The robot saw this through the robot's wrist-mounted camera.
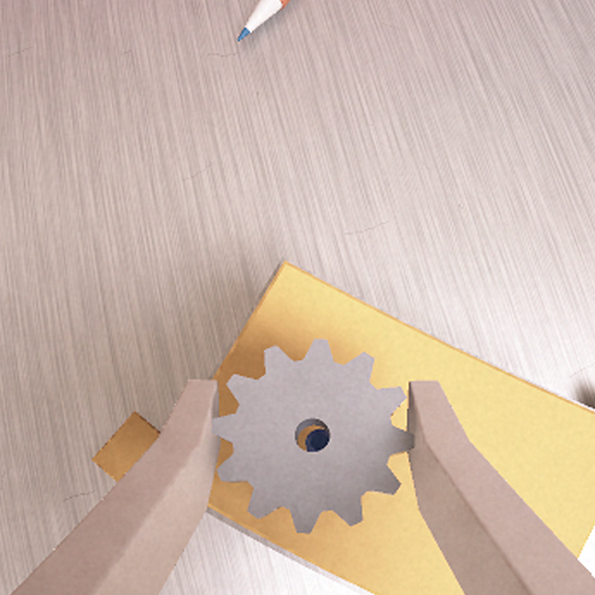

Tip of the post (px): (319, 442)
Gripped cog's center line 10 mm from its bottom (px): (312, 437)
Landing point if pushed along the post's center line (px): (313, 442)
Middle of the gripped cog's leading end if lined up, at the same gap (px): (320, 440)
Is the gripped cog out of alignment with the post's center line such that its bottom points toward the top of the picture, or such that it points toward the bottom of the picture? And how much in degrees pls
1.2 deg down
